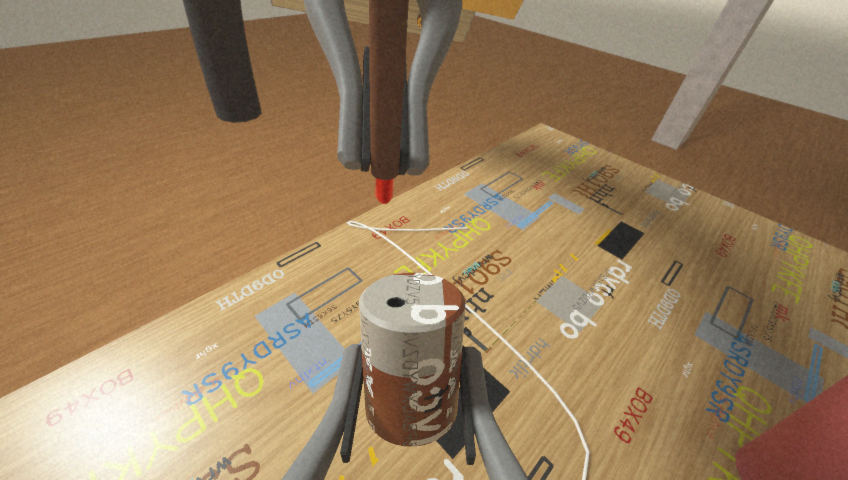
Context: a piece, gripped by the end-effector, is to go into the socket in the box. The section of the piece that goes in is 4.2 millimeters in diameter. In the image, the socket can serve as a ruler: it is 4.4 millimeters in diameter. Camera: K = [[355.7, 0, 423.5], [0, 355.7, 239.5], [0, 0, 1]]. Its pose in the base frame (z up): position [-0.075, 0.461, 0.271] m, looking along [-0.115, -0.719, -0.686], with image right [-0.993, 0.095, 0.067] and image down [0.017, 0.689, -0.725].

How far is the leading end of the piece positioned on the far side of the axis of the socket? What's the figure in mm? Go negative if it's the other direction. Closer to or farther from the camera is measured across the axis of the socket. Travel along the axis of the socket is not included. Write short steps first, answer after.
Tip at (384, 200), socket at (395, 302)
Gap along the axis ≈ 25.9 mm
Pushed straight in, it lands at (386, 292)
Its miss has a component of 10.3 px further from the camera
Scale that way ≈ 2.02 px/mm
Offset = 10.3 / 2.02 = 5.1 mm
So: 5.1

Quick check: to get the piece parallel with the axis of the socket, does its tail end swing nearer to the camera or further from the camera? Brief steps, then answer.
If it were straight, the piece would be seen about 73° from end-on
It's seen about 49° from end-on
Its tail end leans 73 - 49 = 24° nearer to the camera, so its tip points further from the camera
So: Further

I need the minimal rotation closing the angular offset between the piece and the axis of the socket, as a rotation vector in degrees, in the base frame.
[24, 2, 1]

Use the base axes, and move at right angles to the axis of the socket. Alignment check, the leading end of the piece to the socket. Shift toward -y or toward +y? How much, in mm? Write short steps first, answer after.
Move to the right ≈ 2.5 mm, along [-1.00, 0.01, 0.01]
Move further from the camera ≈ -5.1 mm, along [-0.02, -0.94, -0.35]
y: 2.5 × 0.01 + -5.1 × -0.94 = 4.8 mm
So: +y, 4.8 mm

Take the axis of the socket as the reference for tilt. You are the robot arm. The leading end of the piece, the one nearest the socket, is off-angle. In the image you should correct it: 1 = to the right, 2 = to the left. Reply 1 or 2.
1

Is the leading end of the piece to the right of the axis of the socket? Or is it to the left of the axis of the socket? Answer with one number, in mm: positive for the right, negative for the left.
-2.5

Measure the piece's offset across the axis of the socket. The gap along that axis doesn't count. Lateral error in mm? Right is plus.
-2.5 mm

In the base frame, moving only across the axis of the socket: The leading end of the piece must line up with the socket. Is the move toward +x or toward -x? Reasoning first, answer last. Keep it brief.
Move to the right ≈ 2.5 mm, along [-1.00, 0.01, 0.01]
Move further from the camera ≈ -5.1 mm, along [-0.02, -0.94, -0.35]
x: 2.5 × -1.0 + -5.1 × -0.02 = -2.4 mm
So: -x

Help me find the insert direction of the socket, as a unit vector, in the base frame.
[-0.01, 0.35, -0.94]

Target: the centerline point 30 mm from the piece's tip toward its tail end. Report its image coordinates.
(387, 74)

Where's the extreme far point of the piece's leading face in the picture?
(384, 196)

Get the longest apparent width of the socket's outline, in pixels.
17 px

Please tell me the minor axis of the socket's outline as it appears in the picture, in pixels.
9 px

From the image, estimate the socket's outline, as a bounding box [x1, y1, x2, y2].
[387, 297, 404, 307]

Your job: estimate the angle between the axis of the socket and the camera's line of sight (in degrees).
57 deg

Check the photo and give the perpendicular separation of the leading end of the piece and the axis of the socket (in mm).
5.7 mm
